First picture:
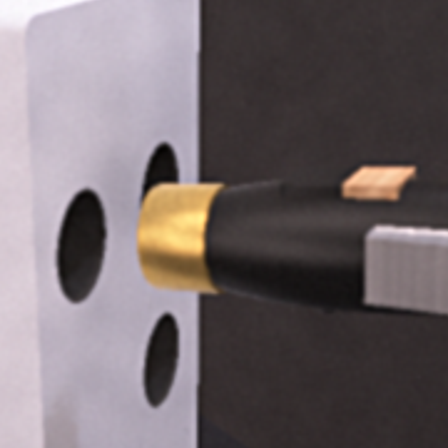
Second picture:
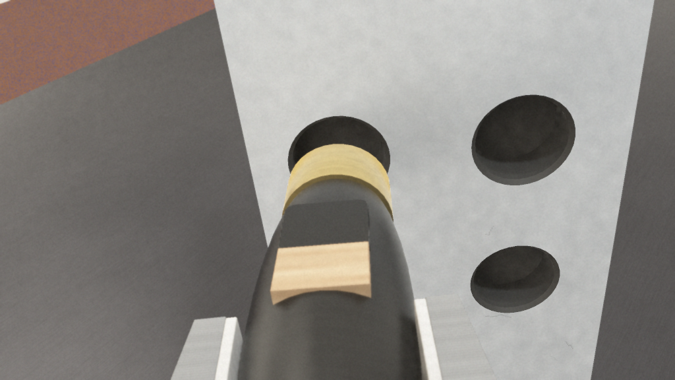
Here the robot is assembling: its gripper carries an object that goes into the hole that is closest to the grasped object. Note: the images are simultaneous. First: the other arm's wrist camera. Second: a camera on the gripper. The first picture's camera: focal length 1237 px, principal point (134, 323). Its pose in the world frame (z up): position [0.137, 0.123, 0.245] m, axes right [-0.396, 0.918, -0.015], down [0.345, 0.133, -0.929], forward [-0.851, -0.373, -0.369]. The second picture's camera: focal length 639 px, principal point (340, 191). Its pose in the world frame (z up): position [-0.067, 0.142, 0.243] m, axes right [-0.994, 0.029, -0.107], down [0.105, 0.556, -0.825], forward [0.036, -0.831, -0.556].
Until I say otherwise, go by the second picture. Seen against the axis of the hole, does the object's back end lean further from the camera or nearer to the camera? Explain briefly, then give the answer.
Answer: If it were straight, the object would be seen about 34° from end-on
It's seen about 29° from end-on
Its back end leans 34 - 29 = 5° nearer to the camera, so its tip points further from the camera
Answer: nearer
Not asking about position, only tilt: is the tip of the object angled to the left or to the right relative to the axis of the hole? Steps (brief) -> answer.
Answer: Tip at (339, 188)
30 mm back along its center line: (334, 284)
If it were straight, that would be at (344, 297)
The difference has a component of 9.2 px to the left
At about 6.65 px/mm, that's 9.2 / 6.65 = 1.4 mm
Its back end leans asin(1.4 / 30) = 3° that way, so its tip points to the right
Answer: right
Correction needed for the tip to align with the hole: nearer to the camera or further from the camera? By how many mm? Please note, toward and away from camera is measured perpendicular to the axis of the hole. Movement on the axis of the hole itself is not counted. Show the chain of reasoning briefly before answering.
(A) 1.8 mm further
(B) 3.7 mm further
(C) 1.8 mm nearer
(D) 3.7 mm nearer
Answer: The second picture: tip at (339, 188), hole at (339, 161)
The first picture: tip at (158, 236), hole at (82, 246)
Let g be the gap along the axis, d the offset away from the second picture's camera, and s the offset to the right in the second picture
s ≈ -0.3 mm
In the second picture it looks 5.0 mm out along the axis: 0.52 g + 0.86 d = 5.0
In the first picture it looks 13.7 mm out along the axis: 0.91 g + 0.12 d + 0.4 s = 13.7
Solving: g = 15.7 mm, d = -3.7 mm
Answer: B
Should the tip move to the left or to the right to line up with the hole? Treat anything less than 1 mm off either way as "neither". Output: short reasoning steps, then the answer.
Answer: Tip at (339, 188), hole at (339, 161)
Gap along the axis ≈ 15.7 mm
Pushed straight in, it lands at (337, 147)
Its miss has a component of 1.4 px to the left
Scale that way ≈ 4.71 px/mm
Offset = 1.4 / 4.71 = 0.3 mm
Answer: neither
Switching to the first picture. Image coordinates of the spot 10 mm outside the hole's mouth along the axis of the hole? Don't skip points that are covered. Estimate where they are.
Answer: (130, 252)
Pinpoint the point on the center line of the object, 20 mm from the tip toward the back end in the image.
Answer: (261, 240)
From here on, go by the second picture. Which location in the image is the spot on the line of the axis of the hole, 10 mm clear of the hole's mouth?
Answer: (340, 187)
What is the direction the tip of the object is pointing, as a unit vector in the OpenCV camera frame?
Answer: [0.02, -0.49, 0.87]
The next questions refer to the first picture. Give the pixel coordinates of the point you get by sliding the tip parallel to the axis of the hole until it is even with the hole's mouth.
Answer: (81, 227)
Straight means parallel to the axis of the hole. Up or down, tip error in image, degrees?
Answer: Down 4°
